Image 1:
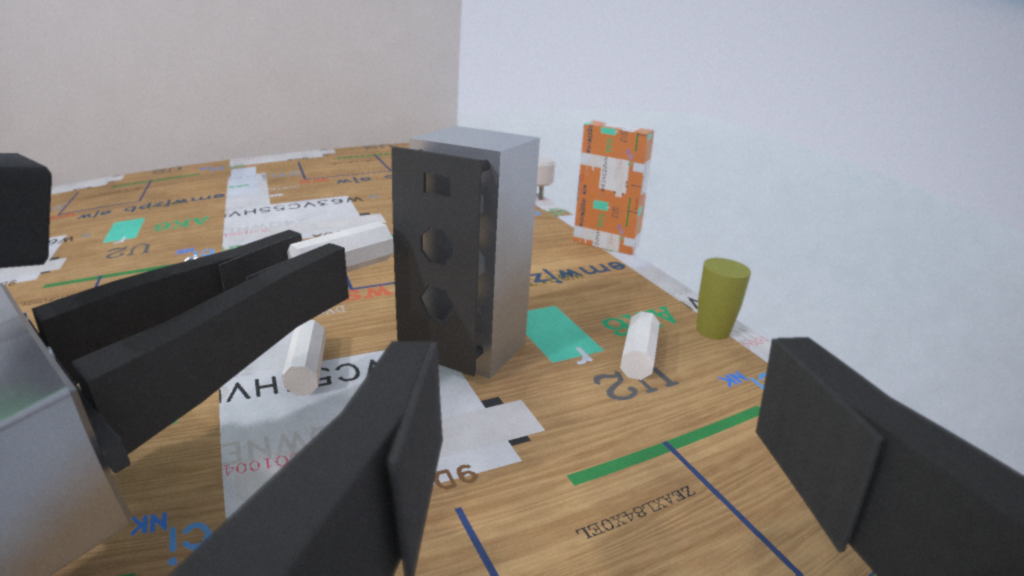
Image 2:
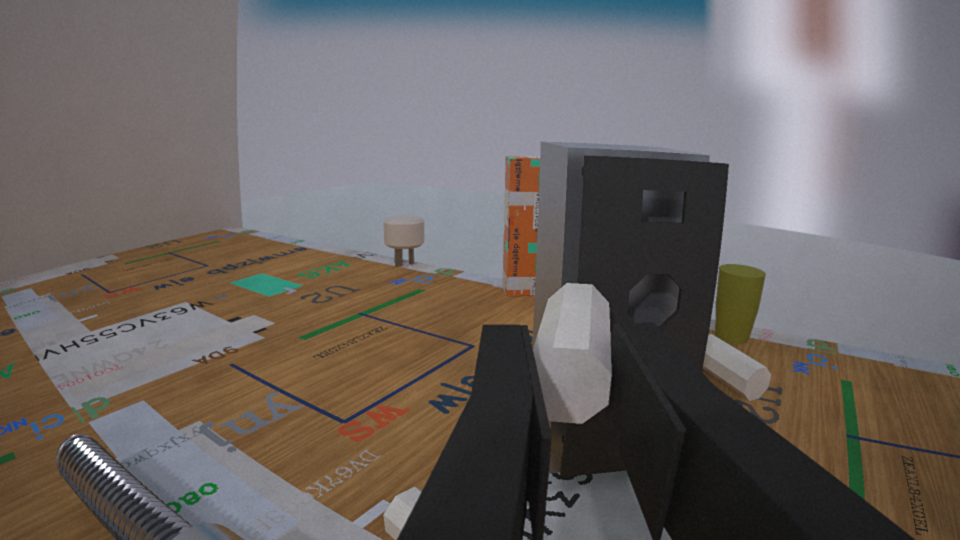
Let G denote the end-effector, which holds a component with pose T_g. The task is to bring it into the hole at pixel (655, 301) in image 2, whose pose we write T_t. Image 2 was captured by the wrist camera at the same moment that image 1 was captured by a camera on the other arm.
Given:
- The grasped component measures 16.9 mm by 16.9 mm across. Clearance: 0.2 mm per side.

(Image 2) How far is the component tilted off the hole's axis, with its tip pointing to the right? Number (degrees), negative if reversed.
+17

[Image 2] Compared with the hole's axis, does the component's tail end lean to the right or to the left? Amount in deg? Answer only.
17° left

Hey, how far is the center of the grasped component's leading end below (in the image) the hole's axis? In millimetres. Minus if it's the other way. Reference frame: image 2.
+0.1
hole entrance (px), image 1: (436, 247)
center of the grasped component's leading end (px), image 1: (382, 240)
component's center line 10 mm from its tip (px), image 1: (364, 245)
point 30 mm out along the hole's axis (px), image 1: (395, 270)
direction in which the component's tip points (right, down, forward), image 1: [0.69, -0.27, 0.67]
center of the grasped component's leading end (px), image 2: (577, 312)
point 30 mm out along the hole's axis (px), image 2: (699, 340)
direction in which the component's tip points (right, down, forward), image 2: [0.21, -0.26, 0.94]
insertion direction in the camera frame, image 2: [-0.09, -0.27, 0.96]
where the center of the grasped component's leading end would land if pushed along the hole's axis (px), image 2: (572, 305)
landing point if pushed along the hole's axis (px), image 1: (390, 236)
